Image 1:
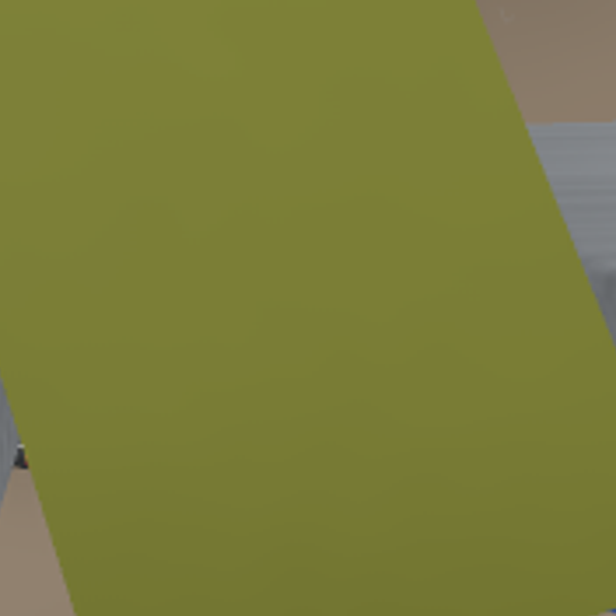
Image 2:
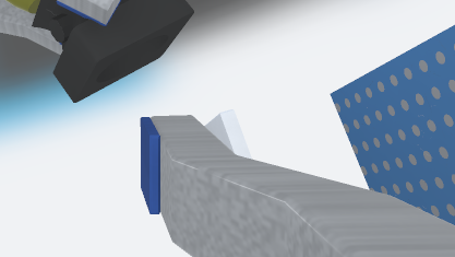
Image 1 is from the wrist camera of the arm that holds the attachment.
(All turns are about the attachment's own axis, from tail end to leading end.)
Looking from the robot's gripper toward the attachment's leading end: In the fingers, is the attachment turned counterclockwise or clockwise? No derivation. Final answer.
Counterclockwise

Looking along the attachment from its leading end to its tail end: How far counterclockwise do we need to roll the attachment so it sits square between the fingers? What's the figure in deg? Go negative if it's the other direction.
18

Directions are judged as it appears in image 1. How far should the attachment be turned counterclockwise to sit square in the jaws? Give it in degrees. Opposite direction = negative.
-18

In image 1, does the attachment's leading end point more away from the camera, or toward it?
Away

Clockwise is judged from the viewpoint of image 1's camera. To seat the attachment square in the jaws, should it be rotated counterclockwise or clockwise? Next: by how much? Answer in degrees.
18 degrees clockwise
